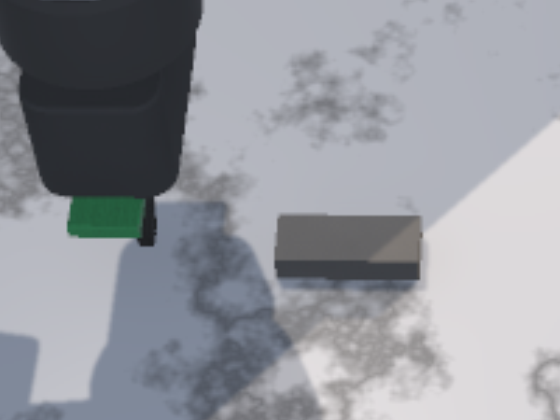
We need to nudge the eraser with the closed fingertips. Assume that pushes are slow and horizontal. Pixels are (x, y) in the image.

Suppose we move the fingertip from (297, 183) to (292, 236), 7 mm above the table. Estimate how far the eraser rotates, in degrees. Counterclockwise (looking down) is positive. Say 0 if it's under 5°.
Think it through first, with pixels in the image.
In the image, it goes mostly down.
The center of mass is at (348, 247).
The push's line passes left of the center of mass.
Pushing down, left of the center of mass, turns it counterclockwise.
Answer: 21
